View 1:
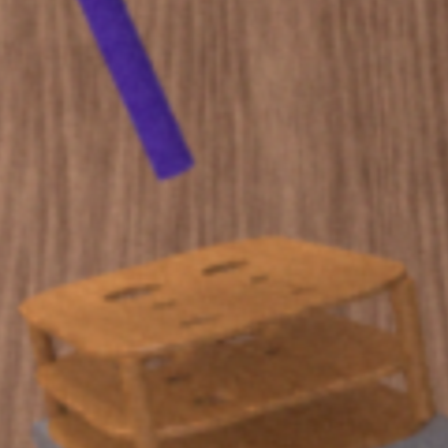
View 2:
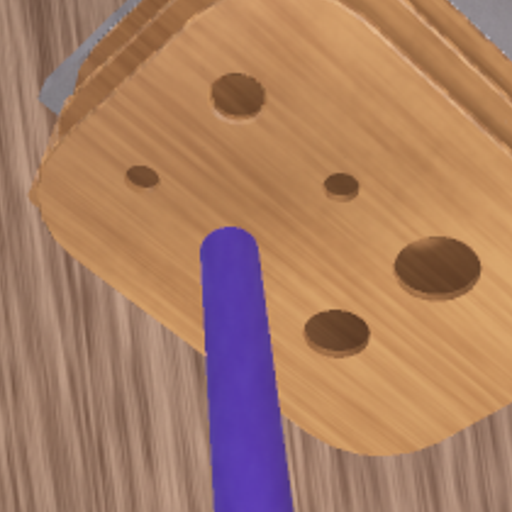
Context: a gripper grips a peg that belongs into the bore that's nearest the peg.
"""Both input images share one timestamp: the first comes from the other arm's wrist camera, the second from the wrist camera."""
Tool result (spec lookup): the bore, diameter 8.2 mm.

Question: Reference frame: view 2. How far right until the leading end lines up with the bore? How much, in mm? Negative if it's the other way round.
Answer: -2.8

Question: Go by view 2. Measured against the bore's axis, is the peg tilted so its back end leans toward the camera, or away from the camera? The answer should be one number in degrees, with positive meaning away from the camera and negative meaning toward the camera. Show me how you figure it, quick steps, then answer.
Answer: If it were straight, the peg would be seen about 41° from end-on
It's seen about 32° from end-on
Its back end leans 41 - 32 = 9° toward the camera, so its leading end points away from the camera
So: -9

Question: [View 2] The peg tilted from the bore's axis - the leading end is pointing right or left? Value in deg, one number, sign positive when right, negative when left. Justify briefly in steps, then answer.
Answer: Leading end at (229, 252)
30 mm back along its center line: (242, 390)
If it were straight, that would be at (200, 418)
The difference has a component of 35.5 px right
At about 8.71 px/mm, that's 35.5 / 8.71 = 4.1 mm
Its back end leans asin(4.1 / 30) = 8° that way, so its leading end points left
So: -8

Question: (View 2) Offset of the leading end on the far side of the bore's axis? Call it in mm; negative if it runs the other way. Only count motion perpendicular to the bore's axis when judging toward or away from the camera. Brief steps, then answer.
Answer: View 2: leading end at (229, 252), bore at (237, 99)
View 1: leading end at (176, 171), bore at (199, 319)
Let g be the gap along the axis, d the offset away from view 2's camera, and s the offset to the right in view 2
s ≈ 2.8 mm
In view 2 it looks 20.4 mm out along the axis: 0.55 g + 0.83 d - 0.01 s = 20.4
In view 1 it looks 28.9 mm out along the axis: 0.98 g + 0.16 d + 0.13 s = 28.9
Solving: g = 28.1 mm, d = 6.0 mm
So: 6.0

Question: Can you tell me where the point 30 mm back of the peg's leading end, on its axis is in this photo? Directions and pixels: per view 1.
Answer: (113, 28)

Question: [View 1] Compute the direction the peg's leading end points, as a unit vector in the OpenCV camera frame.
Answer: [0.42, 0.87, 0.26]

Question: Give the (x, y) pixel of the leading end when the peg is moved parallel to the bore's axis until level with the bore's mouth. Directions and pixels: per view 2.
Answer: (249, 133)

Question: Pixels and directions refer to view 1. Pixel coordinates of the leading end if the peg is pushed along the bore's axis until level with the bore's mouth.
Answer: (205, 311)

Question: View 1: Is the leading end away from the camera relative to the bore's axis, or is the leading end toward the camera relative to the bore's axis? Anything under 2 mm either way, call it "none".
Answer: Away
